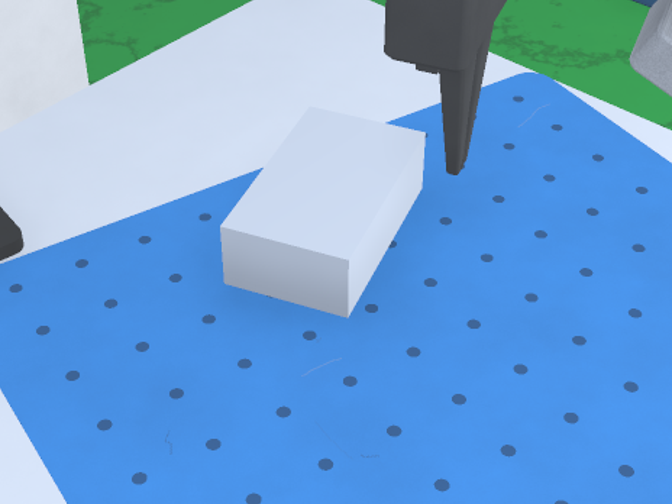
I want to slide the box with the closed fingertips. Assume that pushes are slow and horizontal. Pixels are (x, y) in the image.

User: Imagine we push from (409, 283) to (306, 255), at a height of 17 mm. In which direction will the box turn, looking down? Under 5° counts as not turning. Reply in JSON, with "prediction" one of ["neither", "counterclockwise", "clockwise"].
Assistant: {"prediction": "clockwise"}
